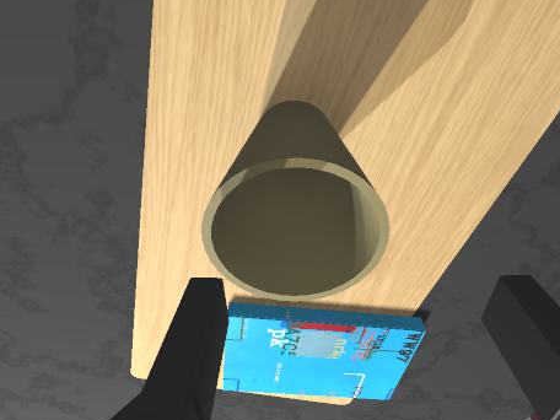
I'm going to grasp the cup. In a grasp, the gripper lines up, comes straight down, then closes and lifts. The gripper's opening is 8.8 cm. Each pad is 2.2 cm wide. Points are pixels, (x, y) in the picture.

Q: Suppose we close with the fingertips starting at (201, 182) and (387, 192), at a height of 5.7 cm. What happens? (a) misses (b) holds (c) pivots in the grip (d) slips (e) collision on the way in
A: b
